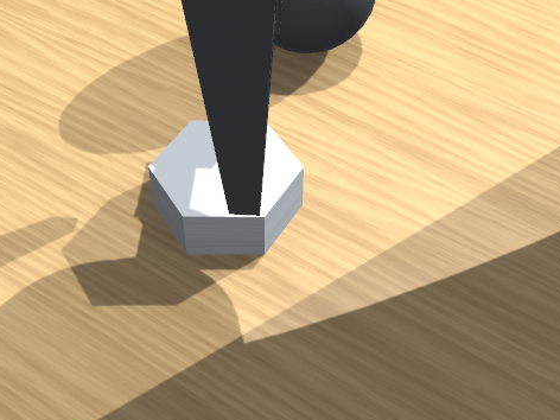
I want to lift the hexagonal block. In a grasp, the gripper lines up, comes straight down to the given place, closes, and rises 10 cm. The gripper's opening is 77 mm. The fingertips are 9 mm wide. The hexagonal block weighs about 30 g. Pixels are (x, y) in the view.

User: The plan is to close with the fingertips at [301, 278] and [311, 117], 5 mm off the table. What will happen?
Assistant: A finger catches its edge, and pushes it aside.
